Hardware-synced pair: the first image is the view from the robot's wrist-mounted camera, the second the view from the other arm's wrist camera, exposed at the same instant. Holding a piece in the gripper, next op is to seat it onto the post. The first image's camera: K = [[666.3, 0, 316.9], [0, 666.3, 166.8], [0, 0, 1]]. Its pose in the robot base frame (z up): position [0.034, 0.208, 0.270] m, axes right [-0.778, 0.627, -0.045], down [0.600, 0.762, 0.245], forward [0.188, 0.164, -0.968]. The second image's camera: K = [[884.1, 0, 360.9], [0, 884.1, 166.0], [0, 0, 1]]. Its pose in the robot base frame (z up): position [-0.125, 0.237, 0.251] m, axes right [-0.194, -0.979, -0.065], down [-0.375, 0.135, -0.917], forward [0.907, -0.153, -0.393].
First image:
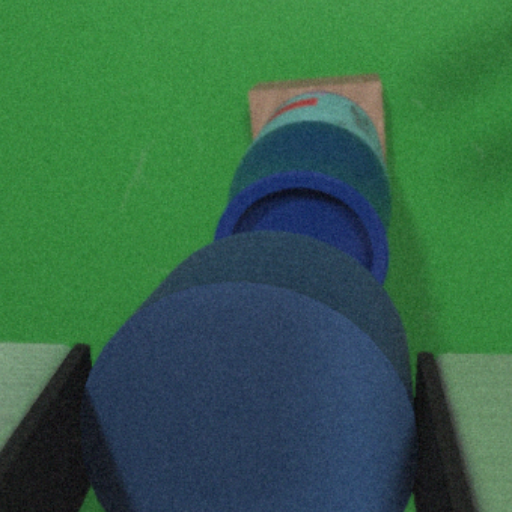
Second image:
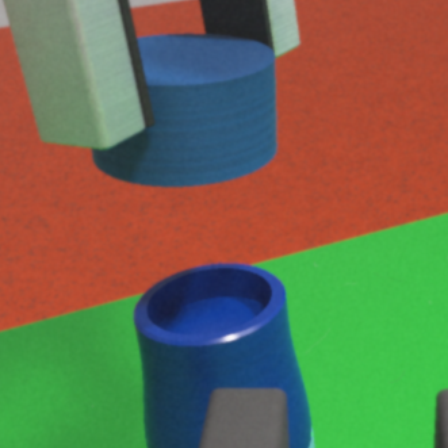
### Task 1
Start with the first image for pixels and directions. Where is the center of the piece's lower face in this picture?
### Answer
[273, 360]
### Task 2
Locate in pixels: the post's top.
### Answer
[300, 257]
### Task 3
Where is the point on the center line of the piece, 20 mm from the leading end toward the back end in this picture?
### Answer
[250, 430]
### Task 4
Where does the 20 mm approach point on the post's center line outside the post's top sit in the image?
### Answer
[292, 297]
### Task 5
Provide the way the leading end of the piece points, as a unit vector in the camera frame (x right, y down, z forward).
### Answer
[0.09, -0.18, 0.98]
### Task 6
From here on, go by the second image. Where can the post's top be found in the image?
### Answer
[209, 299]
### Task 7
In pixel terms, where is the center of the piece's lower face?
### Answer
[186, 150]
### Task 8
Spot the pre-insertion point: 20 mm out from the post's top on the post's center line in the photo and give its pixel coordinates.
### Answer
[199, 230]
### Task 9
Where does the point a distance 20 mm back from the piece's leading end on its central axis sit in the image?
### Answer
[181, 71]
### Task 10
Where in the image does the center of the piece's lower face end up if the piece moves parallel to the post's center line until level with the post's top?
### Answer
[208, 295]
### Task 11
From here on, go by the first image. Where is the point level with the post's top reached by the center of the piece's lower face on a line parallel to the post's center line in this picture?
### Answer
[293, 263]
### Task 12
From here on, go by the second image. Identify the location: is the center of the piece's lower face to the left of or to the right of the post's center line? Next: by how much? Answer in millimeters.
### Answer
left, 0.1 mm
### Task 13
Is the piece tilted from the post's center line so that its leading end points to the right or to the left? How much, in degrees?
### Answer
left, 5°
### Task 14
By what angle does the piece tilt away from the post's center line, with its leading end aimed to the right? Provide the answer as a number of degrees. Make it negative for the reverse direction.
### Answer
-5
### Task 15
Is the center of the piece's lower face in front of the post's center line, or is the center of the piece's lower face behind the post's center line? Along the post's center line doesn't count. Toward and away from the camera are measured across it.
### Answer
behind
